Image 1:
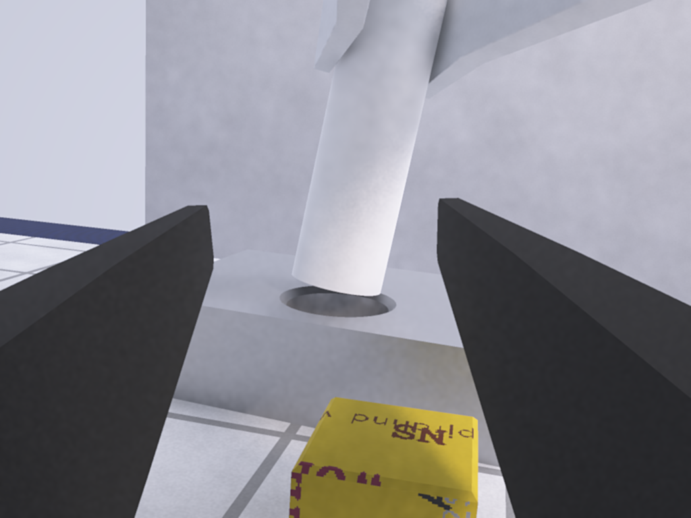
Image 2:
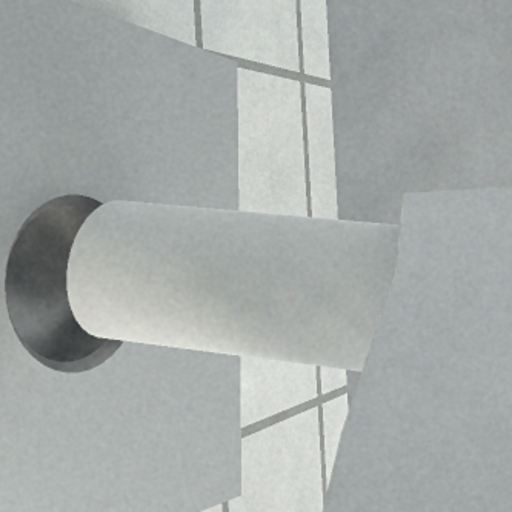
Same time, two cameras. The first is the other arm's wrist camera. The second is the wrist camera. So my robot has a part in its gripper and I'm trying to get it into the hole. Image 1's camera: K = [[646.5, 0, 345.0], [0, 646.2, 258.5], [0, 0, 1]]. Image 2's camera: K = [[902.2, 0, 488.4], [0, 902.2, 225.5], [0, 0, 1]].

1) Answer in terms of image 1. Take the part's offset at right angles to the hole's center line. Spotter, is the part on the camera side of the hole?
No
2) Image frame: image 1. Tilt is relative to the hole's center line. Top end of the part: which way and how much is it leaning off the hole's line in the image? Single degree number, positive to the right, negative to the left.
8°
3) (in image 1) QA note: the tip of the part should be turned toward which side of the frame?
Right
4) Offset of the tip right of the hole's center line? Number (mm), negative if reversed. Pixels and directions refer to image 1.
-1
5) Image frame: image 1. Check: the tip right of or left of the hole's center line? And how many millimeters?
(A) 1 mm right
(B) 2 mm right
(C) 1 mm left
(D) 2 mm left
C
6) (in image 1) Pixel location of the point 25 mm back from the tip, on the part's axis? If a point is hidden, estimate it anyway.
[354, 198]
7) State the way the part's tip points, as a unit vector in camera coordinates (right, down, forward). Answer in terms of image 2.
[-0.97, -0.08, 0.24]
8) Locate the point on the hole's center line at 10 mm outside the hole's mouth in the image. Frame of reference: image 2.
[122, 281]
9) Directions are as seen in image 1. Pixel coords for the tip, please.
[336, 282]
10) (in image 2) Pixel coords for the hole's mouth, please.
[78, 283]
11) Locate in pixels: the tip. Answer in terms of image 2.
[114, 268]
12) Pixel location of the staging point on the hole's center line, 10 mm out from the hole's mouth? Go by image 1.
[340, 265]
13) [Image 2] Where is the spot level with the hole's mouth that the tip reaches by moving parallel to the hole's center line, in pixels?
[99, 269]
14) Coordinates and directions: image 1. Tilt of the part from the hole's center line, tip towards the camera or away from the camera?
Towards
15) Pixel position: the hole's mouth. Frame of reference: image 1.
[338, 299]
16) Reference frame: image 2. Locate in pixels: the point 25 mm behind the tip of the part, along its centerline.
[233, 281]
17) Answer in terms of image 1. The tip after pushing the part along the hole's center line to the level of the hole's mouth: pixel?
[335, 294]
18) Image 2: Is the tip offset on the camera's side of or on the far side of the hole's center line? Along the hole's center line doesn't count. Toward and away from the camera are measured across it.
Far side
